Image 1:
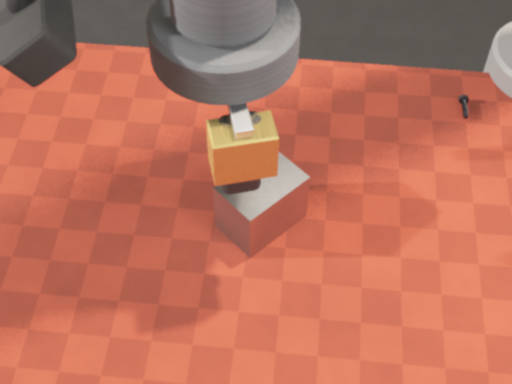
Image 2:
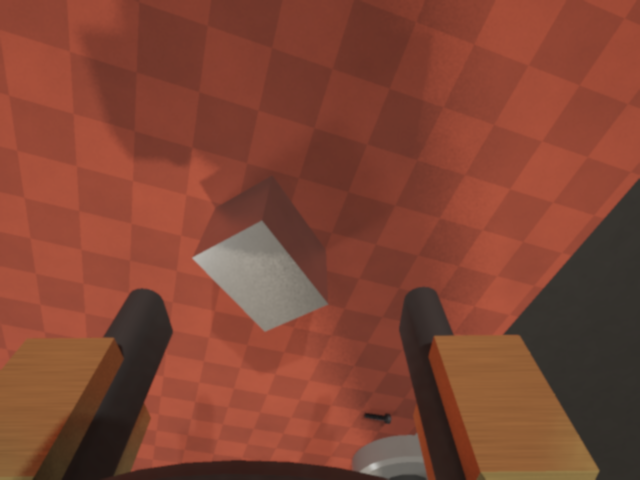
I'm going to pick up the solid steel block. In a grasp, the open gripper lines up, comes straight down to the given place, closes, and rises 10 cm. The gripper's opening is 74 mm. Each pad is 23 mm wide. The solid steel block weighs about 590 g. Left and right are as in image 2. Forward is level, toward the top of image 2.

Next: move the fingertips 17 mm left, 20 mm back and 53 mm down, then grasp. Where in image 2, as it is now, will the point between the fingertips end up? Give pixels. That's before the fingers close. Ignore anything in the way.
(259, 262)

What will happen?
It's held firmly, and lifts cleanly.

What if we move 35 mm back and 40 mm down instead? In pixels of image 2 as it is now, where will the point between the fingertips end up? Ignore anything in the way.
(294, 305)

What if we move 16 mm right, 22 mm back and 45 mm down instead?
(330, 276)

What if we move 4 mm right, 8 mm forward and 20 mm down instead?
(298, 255)

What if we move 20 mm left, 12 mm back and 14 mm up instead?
(218, 375)

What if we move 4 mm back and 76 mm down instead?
(296, 208)

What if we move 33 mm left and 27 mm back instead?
(197, 367)

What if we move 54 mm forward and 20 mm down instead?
(279, 123)

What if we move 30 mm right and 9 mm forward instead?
(382, 292)
